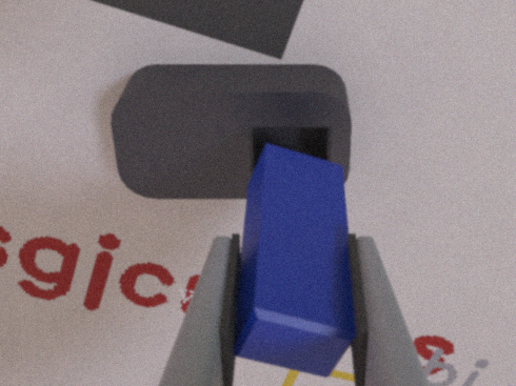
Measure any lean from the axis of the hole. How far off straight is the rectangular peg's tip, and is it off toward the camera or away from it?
5°, toward the camera

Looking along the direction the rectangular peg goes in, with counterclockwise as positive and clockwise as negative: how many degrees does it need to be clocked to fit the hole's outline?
20°

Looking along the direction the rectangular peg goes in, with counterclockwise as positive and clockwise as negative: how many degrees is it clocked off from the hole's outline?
-20°

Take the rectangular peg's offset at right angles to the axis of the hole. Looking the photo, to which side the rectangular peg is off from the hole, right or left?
Right

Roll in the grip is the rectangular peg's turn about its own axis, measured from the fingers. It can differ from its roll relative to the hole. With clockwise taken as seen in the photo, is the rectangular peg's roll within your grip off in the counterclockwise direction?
No

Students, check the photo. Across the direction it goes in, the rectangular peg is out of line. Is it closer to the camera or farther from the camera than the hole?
Closer
